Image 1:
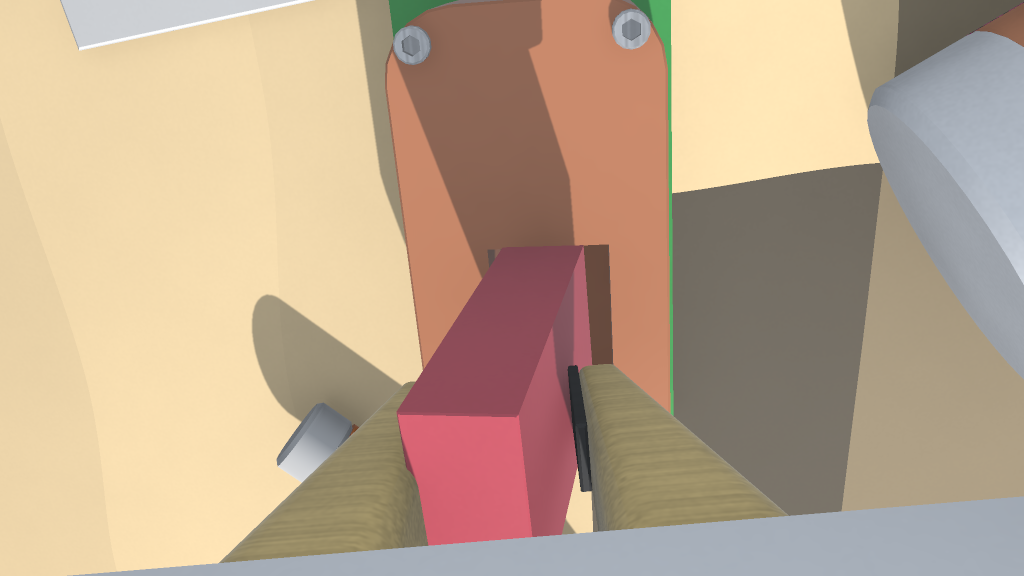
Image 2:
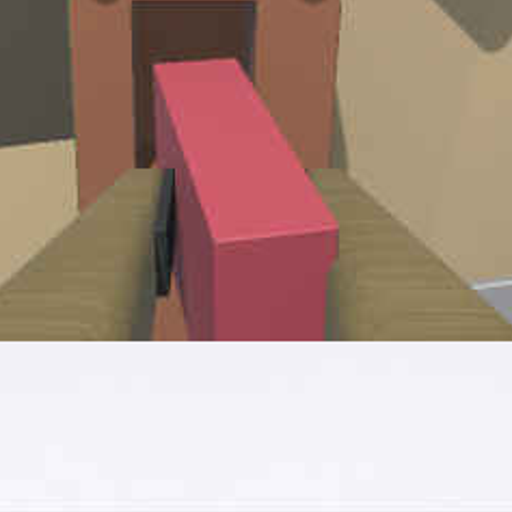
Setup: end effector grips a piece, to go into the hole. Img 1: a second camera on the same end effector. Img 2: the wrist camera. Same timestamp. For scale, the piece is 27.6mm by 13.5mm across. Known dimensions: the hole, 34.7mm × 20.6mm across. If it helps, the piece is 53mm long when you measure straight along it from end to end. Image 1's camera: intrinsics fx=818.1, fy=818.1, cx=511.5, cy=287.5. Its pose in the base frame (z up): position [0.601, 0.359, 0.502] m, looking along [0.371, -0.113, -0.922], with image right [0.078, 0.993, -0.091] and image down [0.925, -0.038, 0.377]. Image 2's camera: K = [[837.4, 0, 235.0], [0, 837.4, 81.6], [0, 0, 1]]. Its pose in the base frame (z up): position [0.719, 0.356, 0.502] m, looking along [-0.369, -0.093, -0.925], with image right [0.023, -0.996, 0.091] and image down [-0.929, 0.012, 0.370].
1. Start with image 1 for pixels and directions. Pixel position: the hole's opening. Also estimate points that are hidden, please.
[553, 339]
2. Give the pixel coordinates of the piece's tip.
[549, 322]
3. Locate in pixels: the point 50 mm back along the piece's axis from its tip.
[478, 504]
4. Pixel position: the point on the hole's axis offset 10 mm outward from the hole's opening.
[551, 365]
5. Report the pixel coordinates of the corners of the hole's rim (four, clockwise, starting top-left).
[487, 249], [608, 244], [615, 422], [504, 425]
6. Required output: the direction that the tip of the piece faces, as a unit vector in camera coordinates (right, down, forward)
[0.21, -0.38, 0.90]
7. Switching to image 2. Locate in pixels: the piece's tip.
[195, 137]
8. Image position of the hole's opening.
[194, 98]
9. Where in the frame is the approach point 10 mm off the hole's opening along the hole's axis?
[196, 122]
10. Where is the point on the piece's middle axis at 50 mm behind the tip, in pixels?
[268, 324]
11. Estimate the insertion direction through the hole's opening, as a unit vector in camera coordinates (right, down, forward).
[-0.09, -0.37, 0.92]
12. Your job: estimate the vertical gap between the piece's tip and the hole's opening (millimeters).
4.4 mm
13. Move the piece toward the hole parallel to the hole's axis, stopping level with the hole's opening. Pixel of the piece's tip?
[194, 126]
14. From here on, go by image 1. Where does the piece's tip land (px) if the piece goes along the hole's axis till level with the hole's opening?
[551, 311]
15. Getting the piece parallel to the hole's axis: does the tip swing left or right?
Left
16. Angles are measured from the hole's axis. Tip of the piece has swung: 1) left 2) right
2
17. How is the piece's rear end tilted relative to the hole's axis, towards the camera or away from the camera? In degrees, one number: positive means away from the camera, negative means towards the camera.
+1
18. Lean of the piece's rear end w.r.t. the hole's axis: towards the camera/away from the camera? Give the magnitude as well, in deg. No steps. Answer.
Away, 1 degree
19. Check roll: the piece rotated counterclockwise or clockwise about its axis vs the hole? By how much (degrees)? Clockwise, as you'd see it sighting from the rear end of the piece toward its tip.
Counterclockwise, 1 degree
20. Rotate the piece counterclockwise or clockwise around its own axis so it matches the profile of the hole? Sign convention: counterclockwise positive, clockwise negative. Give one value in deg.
-1
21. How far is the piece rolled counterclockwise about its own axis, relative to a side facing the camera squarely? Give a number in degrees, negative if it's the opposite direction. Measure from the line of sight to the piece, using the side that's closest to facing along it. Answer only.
+24
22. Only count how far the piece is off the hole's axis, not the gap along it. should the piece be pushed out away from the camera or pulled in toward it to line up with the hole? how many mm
pushed out away from the camera, 5.3 mm
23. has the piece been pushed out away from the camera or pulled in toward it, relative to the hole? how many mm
pulled in toward the camera, 5.3 mm
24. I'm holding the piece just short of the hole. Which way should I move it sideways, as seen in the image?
Right.
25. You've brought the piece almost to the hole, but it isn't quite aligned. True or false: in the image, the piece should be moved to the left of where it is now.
False
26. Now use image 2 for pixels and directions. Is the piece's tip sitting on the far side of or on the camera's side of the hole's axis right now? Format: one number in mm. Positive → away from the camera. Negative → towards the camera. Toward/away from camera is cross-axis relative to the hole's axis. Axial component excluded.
+5.3
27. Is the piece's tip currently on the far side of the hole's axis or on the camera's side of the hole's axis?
Far side
